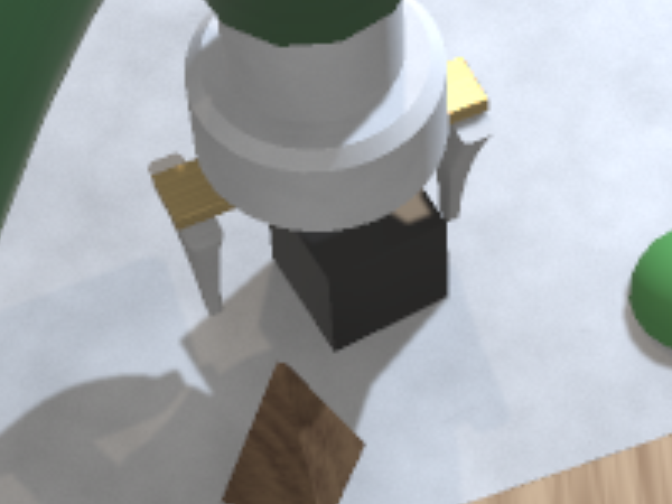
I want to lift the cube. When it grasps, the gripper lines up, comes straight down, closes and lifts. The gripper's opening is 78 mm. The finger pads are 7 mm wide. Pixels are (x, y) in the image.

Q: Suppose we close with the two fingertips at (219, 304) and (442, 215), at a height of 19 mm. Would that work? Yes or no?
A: Yes
